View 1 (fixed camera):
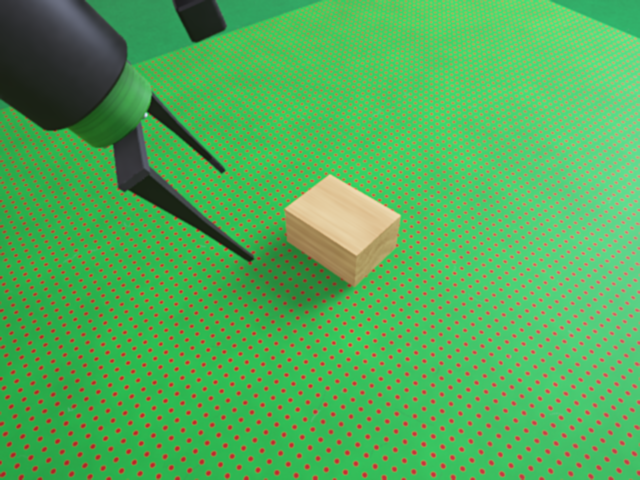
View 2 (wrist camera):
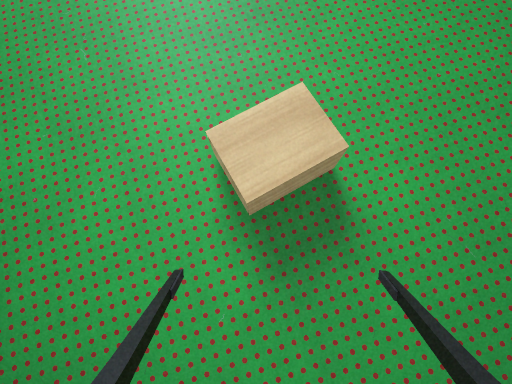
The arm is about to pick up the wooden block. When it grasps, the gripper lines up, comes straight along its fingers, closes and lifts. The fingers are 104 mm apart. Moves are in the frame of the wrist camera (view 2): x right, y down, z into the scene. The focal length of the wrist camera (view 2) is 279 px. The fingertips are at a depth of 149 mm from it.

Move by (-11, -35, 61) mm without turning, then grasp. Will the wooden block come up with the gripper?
No

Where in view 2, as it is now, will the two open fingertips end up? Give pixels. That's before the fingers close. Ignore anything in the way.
(190, 203) and (328, 203)

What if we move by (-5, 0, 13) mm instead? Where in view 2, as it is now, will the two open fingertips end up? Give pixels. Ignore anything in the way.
(181, 266) and (360, 267)

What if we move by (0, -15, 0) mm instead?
(183, 245) and (378, 246)

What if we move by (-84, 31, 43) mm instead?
(77, 299) and (227, 300)

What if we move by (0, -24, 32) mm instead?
(196, 221) and (356, 221)
